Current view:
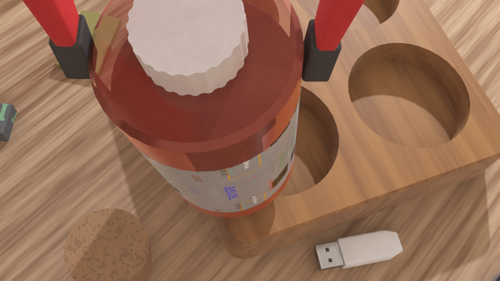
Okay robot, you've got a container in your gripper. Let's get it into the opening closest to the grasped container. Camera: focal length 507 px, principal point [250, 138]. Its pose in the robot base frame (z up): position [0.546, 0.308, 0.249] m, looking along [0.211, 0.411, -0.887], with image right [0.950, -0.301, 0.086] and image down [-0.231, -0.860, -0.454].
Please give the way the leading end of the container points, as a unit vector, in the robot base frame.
[0.18, 0.11, -0.98]
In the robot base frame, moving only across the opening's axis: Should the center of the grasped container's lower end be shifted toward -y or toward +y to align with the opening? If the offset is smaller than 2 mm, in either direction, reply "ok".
+y
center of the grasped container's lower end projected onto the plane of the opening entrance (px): [230, 162]
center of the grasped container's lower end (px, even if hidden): [230, 155]
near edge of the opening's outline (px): [262, 195]
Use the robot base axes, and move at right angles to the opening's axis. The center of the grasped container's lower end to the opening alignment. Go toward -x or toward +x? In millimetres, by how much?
+x, 24.8 mm
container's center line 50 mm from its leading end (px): [218, 118]
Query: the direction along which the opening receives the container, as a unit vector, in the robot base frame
[0.00, 0.00, -1.00]
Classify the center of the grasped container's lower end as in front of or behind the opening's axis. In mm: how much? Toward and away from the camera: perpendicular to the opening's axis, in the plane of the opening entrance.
in front, 19.5 mm
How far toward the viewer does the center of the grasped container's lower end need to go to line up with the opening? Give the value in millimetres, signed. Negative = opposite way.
-19.5
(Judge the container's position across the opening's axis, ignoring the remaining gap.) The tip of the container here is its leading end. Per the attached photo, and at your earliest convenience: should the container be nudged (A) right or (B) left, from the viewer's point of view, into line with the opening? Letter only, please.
A
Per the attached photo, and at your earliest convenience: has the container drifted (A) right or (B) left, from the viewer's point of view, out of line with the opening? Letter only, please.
B
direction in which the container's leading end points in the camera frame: [0.06, 0.31, 0.95]
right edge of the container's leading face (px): [288, 165]
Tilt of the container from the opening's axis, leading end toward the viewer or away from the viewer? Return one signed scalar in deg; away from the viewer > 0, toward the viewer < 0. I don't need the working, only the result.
+10
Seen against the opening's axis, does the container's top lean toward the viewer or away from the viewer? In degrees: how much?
toward, 10°
